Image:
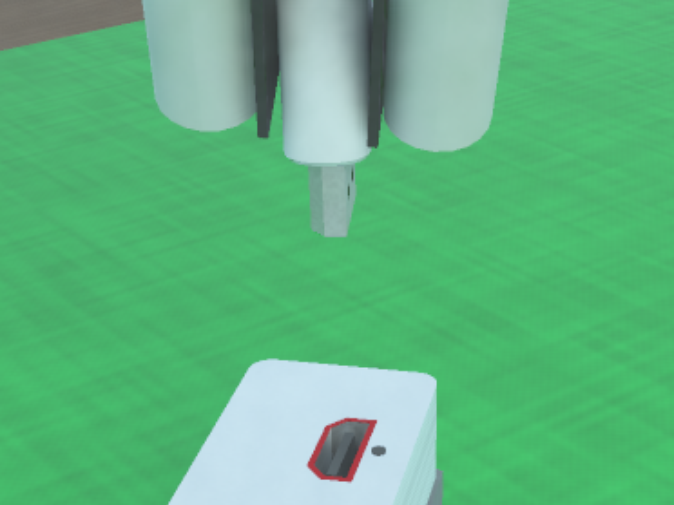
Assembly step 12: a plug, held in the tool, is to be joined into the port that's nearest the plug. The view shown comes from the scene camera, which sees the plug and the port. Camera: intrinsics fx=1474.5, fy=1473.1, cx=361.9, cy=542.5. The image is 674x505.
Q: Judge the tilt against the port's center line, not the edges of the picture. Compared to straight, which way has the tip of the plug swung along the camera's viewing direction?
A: Toward the camera
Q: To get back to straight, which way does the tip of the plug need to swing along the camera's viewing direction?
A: Away from the camera
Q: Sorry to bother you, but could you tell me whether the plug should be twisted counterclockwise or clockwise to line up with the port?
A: Clockwise
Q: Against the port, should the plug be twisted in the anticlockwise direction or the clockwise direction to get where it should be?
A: clockwise
